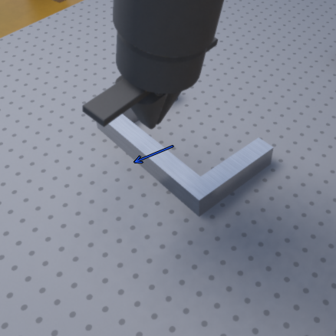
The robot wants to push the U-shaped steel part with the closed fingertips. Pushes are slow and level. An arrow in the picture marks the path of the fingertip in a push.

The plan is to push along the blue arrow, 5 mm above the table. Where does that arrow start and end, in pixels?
From (172, 146) to (135, 161)

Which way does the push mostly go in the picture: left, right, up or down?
left

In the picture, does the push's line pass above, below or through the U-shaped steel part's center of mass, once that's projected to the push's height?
Through it

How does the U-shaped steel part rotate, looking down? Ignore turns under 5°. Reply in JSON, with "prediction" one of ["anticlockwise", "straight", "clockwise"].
{"prediction": "straight"}
